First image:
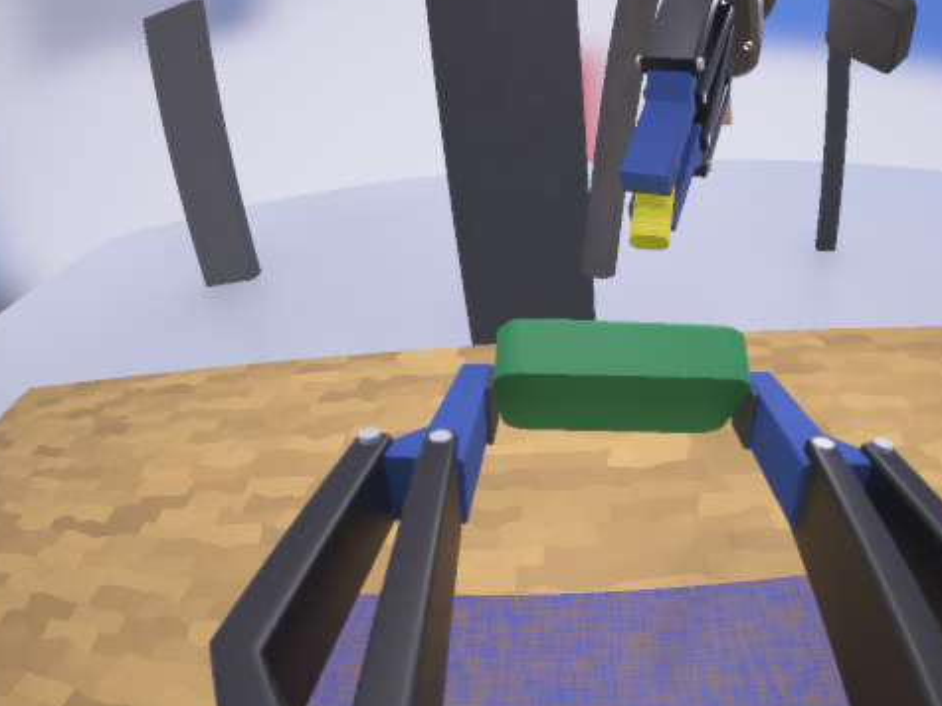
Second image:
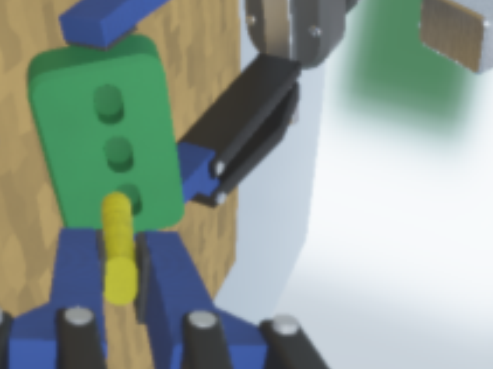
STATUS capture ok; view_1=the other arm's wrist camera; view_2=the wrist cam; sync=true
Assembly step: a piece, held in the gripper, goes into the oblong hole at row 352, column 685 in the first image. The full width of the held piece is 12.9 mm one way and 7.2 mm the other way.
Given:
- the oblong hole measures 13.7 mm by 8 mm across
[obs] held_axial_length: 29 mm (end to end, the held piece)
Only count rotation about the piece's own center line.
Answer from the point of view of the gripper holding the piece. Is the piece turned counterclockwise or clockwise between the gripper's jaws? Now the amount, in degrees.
counterclockwise, 5 degrees
